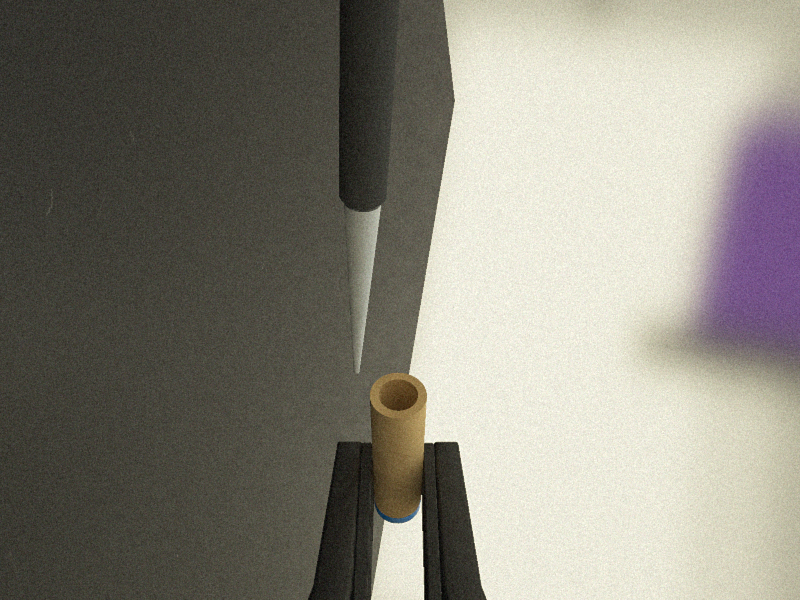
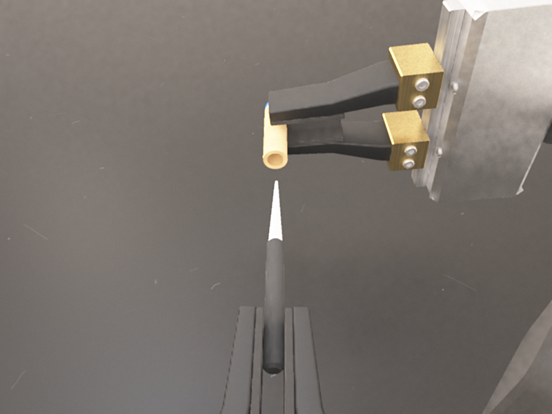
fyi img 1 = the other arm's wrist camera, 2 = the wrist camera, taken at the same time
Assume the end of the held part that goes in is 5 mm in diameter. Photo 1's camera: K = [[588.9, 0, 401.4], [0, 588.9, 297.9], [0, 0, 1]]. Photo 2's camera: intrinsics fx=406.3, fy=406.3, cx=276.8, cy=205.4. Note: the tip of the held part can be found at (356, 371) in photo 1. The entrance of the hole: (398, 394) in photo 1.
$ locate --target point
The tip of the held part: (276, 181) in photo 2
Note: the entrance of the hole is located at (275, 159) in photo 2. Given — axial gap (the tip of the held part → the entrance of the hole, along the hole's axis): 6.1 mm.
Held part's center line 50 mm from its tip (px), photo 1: (366, 90)
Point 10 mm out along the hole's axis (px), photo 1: (398, 357)
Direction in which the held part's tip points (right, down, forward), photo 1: [-0.08, 0.74, 0.67]
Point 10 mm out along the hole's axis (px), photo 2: (275, 175)
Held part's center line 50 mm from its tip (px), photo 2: (274, 275)
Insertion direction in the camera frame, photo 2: [0.00, -0.73, 0.68]
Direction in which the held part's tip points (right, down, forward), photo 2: [0.01, -0.68, 0.73]
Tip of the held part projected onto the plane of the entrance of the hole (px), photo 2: (276, 172)
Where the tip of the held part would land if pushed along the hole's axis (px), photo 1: (357, 393)
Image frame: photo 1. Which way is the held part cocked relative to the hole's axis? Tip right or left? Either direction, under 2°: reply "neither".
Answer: Left
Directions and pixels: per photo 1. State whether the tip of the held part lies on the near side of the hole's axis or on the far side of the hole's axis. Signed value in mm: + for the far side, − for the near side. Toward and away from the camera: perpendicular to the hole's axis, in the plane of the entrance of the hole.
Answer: +0.6
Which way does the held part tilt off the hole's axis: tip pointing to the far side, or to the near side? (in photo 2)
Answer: Far side
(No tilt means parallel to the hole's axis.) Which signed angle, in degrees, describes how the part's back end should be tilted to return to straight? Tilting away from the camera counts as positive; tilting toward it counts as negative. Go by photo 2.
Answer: +4°
